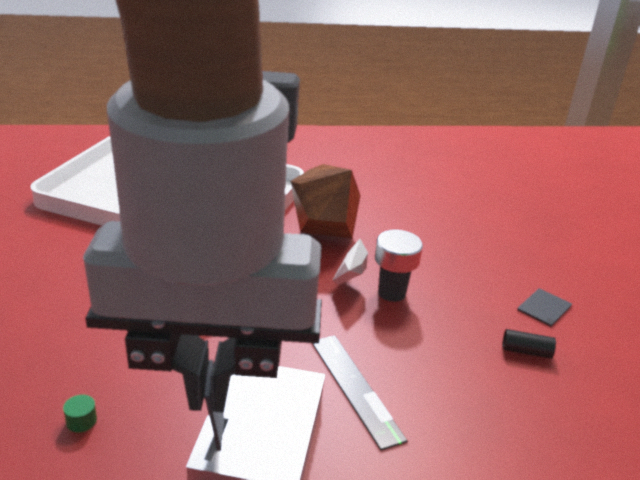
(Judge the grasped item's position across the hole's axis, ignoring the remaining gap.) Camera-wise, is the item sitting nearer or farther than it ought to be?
nearer
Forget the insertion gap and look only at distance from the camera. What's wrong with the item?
Too close to the camera.
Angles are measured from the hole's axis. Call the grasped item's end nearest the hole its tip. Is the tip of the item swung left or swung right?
It's swung right.
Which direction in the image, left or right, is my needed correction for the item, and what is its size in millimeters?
Left, 2 mm
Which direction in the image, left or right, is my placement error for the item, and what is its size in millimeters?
Right, 2 mm
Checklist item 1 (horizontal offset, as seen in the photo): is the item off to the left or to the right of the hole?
Right
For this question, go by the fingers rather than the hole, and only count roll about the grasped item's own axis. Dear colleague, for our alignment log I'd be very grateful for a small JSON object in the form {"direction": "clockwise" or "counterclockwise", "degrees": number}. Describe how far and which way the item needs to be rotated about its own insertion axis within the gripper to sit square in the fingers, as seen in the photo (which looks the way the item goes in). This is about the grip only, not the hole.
{"direction": "clockwise", "degrees": 6}
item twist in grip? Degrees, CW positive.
-6°
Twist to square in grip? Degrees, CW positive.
+6°
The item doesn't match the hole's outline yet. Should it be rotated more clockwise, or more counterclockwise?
It should be rotated more clockwise.
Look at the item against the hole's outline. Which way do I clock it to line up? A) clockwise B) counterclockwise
A
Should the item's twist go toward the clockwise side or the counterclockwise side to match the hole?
clockwise
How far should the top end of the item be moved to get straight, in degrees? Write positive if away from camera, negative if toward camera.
-4°
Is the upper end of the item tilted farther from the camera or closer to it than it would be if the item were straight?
farther
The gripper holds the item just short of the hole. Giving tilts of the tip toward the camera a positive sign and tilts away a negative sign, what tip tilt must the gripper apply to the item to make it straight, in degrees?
-4°
